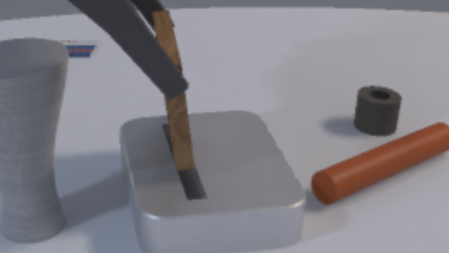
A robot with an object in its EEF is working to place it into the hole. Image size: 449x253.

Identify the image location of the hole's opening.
(182, 158)
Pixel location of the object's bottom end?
(178, 132)
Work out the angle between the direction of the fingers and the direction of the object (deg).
27
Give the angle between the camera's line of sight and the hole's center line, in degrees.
61
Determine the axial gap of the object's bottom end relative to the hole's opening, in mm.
4.9
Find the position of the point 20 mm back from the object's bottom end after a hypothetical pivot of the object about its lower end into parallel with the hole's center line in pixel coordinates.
(178, 87)
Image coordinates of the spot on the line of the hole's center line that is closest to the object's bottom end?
(182, 147)
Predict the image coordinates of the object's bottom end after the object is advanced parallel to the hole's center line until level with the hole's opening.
(178, 143)
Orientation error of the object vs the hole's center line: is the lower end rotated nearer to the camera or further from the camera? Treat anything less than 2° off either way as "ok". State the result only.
ok
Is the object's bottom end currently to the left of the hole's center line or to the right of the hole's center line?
left
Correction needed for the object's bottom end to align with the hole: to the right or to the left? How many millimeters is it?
1.6 mm right
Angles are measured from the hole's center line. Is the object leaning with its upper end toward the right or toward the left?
Its upper end is leaning toward the left.
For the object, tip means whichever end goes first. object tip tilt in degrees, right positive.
7
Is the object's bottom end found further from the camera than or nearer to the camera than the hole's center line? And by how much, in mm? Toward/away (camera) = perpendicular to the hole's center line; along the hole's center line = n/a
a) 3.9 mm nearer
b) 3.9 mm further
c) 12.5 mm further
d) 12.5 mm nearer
c
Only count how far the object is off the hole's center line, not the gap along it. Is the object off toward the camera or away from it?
away
